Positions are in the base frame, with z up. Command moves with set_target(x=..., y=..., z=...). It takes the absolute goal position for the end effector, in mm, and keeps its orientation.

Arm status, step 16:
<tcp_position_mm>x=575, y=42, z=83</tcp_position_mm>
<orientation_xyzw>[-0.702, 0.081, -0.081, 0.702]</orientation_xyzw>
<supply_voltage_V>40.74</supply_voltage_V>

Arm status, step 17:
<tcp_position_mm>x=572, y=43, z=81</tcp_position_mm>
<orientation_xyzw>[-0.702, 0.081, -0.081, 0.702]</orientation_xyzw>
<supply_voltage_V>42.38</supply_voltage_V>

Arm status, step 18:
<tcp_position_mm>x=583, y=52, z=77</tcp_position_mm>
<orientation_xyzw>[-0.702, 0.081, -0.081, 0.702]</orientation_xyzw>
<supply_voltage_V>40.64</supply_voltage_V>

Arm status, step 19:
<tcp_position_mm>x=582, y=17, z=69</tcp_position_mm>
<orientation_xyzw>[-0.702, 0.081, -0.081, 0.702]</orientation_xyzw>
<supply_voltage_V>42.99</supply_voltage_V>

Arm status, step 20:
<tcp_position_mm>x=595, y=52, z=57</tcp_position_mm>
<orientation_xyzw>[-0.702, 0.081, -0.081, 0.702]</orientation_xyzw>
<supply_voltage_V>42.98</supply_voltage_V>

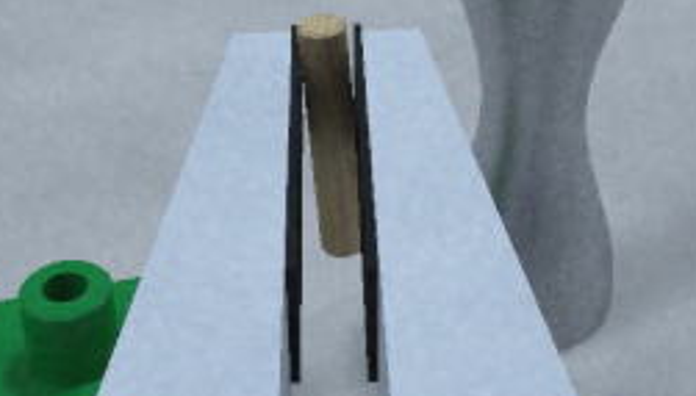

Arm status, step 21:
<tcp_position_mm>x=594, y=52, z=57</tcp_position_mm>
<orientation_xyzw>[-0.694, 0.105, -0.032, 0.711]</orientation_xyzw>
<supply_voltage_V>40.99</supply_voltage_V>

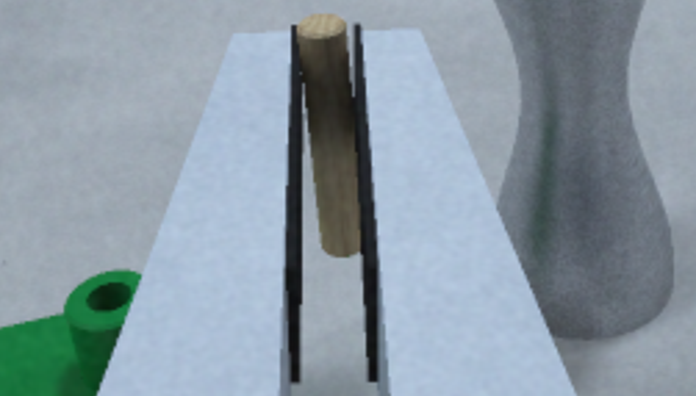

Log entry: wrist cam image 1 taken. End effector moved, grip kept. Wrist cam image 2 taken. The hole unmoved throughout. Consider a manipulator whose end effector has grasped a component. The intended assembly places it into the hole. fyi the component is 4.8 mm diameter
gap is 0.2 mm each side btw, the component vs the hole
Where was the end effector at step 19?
x=582, y=17, z=69
